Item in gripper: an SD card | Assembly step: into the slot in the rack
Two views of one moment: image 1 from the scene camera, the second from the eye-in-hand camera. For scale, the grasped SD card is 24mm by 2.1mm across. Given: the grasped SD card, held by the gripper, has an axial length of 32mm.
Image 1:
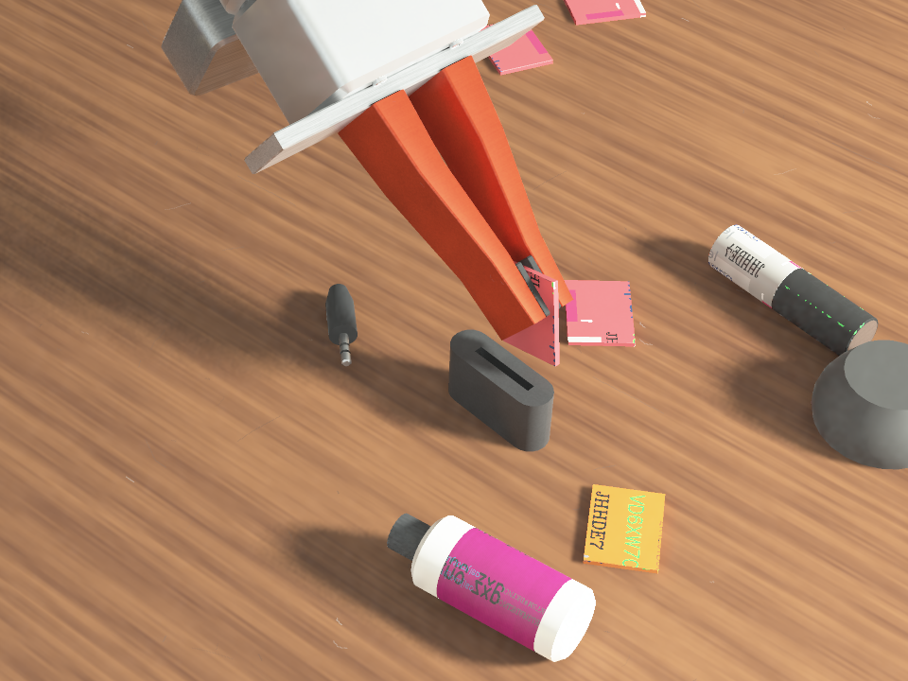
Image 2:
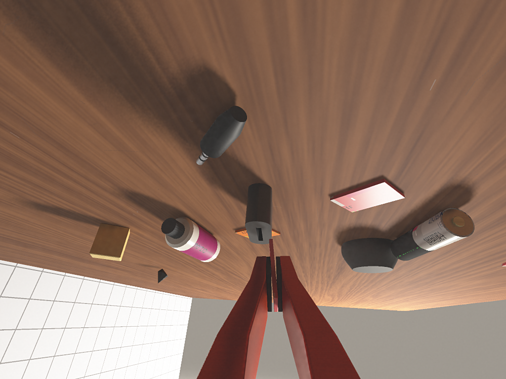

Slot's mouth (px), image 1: [504, 368]
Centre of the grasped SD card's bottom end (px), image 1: [531, 352]
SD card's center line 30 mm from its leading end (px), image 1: [528, 274]
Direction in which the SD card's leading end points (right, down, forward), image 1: [0.05, 0.85, 0.53]
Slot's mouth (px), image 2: [259, 234]
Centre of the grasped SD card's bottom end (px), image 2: [271, 248]
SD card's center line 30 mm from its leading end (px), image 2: [275, 301]
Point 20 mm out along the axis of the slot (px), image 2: [257, 269]
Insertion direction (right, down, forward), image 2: [0.07, -0.88, 0.47]
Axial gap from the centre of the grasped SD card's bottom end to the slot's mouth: 6.7 mm
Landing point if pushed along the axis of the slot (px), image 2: [271, 237]
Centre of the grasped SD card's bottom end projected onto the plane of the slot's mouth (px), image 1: [529, 366]

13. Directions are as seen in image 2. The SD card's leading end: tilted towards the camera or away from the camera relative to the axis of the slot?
Away

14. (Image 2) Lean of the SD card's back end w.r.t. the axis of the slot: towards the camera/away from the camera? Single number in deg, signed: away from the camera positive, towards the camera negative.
-13.2

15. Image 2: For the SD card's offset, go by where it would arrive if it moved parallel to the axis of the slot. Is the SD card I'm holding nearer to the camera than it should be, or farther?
It's farther than it should be.

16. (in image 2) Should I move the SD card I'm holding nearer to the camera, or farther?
I should move it nearer.

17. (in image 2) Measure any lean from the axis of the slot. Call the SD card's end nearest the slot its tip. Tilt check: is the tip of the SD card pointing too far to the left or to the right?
left

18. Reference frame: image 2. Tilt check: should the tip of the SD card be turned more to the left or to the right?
right

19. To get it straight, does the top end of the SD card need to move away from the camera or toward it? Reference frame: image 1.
Toward

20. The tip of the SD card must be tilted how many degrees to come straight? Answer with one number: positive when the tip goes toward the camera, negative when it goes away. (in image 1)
-13.3°
